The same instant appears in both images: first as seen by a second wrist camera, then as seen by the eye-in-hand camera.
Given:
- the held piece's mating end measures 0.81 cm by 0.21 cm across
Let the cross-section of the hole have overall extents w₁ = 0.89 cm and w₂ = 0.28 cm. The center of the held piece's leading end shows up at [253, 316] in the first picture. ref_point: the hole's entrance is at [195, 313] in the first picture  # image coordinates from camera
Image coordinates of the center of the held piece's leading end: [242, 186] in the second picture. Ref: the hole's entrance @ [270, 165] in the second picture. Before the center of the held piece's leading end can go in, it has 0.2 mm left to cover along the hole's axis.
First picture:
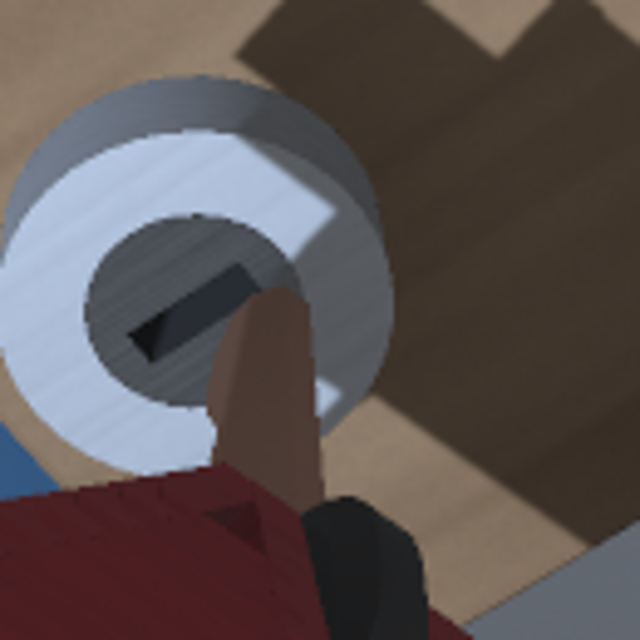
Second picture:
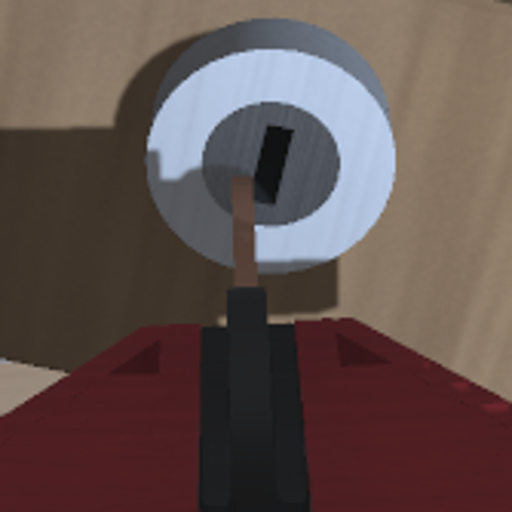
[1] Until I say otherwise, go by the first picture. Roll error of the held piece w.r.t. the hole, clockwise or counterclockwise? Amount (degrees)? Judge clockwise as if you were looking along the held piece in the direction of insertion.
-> counterclockwise, 14°
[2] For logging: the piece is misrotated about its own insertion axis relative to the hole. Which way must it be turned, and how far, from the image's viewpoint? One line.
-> clockwise 14 degrees
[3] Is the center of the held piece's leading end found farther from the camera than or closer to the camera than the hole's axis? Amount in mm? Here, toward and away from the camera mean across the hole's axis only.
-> farther, 0.4 mm
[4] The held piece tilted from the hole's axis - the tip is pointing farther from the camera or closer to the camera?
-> farther
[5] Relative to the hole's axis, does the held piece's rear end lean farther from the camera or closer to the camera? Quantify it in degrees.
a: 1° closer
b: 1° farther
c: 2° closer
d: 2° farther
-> c
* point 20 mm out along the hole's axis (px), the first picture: [202, 486]
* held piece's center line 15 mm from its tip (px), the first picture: [258, 436]
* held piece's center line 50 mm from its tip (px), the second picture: [254, 498]
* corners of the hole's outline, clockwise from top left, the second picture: [266, 123], [294, 129], [274, 205], [248, 200]
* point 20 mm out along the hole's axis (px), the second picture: [270, 264]
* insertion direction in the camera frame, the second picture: [0.04, -0.32, 0.95]
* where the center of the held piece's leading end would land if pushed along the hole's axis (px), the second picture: [242, 185]
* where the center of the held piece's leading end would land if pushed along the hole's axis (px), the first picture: [253, 314]
